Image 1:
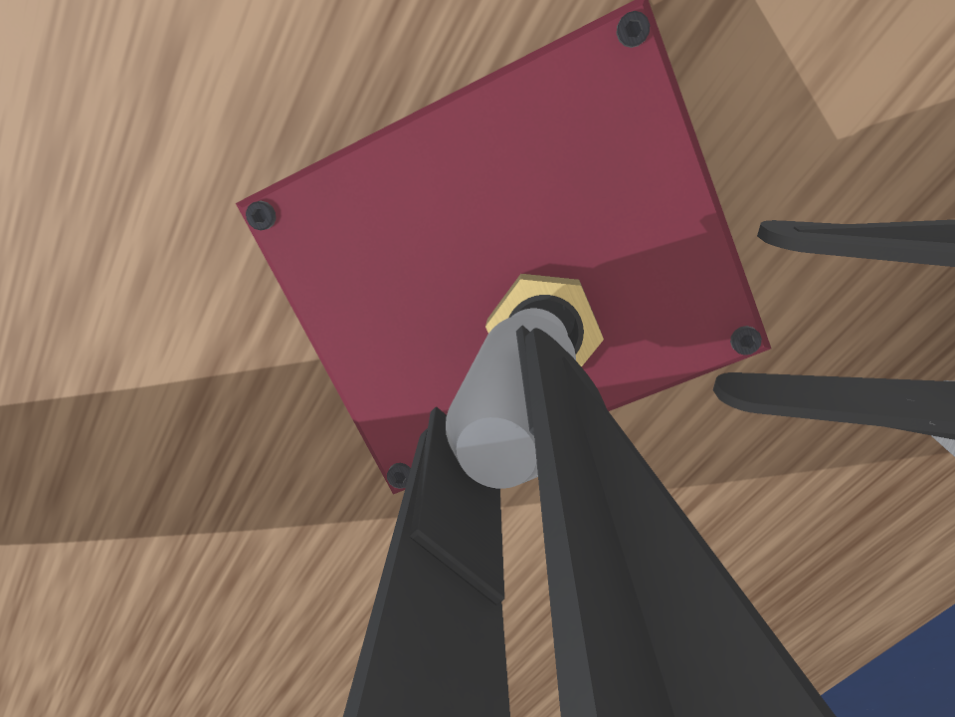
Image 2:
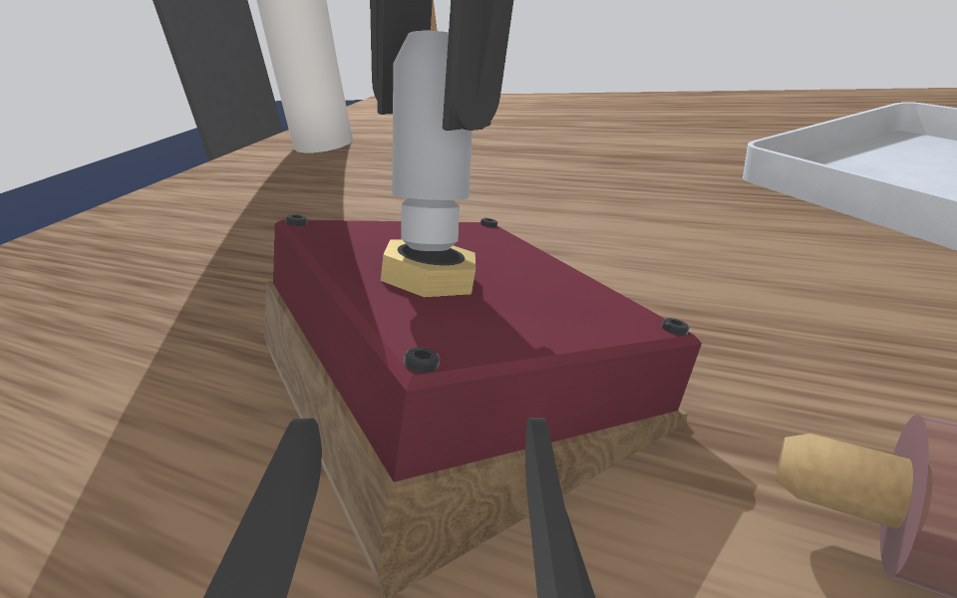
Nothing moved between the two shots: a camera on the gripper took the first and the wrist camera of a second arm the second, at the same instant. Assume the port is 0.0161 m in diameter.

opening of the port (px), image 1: (544, 333)
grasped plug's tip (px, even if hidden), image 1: (536, 336)
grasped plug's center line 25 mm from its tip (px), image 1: (520, 380)
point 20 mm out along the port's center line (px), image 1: (545, 358)
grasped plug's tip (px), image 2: (429, 247)
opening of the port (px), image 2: (431, 253)
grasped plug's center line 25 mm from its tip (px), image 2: (432, 153)
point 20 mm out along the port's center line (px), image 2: (441, 180)
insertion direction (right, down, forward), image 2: [-0.16, 0.91, 0.37]
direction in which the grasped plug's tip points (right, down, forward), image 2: [-0.05, 0.96, 0.27]
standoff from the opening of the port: 1.0 mm
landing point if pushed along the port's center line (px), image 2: (429, 251)
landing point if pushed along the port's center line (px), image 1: (536, 335)
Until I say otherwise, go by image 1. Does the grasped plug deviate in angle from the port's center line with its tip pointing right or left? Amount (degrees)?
8° right
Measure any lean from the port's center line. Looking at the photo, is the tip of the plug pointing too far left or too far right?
It's pointing too far right.
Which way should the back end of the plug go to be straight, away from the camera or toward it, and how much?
Toward the camera, 5 degrees.
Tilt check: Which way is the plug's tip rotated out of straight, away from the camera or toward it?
The tip is rotated 5° toward the camera.
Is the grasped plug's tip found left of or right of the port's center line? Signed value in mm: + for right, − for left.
-2.0
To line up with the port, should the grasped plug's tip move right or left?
right
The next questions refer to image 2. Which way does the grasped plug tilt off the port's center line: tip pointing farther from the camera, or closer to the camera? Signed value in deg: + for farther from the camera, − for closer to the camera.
-7
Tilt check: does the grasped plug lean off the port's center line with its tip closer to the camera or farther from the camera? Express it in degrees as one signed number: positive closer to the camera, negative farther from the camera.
7
